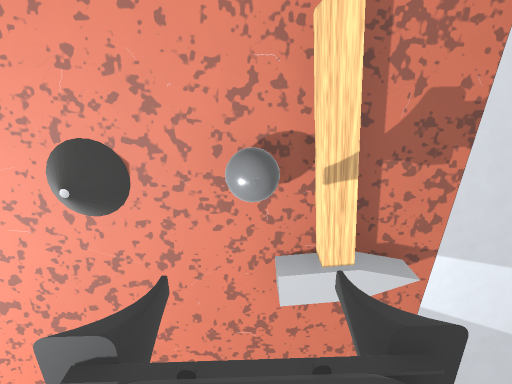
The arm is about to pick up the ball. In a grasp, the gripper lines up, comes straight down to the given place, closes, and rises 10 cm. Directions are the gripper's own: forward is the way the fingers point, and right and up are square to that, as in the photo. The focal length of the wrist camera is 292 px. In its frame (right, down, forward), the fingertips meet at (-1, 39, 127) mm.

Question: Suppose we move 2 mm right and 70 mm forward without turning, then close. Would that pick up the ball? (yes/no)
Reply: no
